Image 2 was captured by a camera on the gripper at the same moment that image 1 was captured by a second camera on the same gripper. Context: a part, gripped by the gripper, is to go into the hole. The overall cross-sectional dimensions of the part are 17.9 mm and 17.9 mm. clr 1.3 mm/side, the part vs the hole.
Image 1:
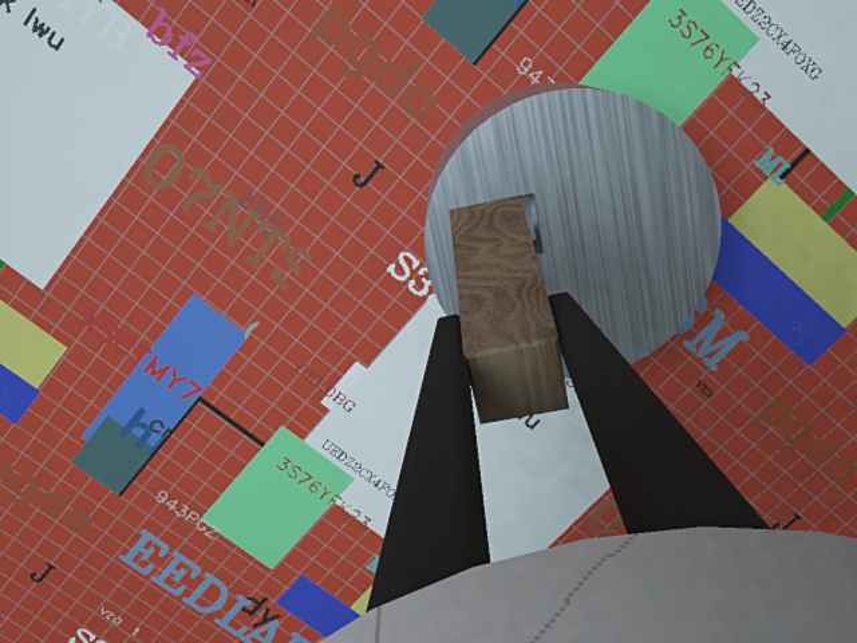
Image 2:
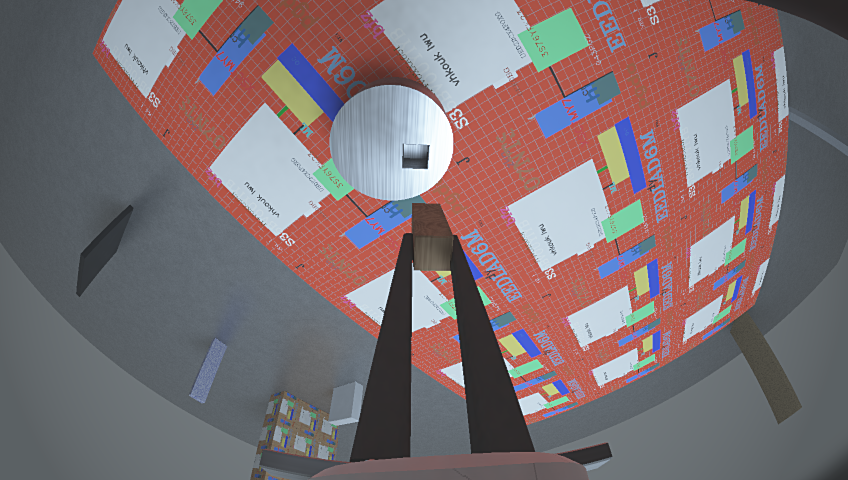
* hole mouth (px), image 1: (508, 230)
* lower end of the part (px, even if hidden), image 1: (490, 232)
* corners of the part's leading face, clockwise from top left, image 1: (452, 210), (517, 197), (526, 253), (464, 265)
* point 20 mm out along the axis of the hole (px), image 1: (513, 243)
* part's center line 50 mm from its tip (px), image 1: (511, 347)
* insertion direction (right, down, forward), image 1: [0.01, -0.31, 0.95]
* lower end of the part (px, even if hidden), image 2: (425, 216)
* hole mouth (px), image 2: (415, 156)
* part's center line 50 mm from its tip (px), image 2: (431, 244)
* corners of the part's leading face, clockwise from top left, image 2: (413, 203), (438, 204), (437, 228), (412, 228)
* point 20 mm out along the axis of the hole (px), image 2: (415, 166)
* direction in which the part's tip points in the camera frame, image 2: [-0.04, -0.36, 0.93]
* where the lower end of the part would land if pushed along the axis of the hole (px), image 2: (423, 174)
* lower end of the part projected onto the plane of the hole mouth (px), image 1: (478, 190)

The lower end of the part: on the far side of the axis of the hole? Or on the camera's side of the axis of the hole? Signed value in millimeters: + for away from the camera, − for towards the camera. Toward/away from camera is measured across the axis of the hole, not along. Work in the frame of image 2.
16

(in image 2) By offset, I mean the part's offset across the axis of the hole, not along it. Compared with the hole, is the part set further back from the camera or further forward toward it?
Further back

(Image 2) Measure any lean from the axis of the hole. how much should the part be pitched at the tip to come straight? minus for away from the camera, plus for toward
+15.7°

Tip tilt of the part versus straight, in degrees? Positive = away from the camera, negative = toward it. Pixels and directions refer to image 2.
+15.7°

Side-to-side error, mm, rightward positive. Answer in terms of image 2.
6 mm

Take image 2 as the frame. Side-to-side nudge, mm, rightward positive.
-6 mm
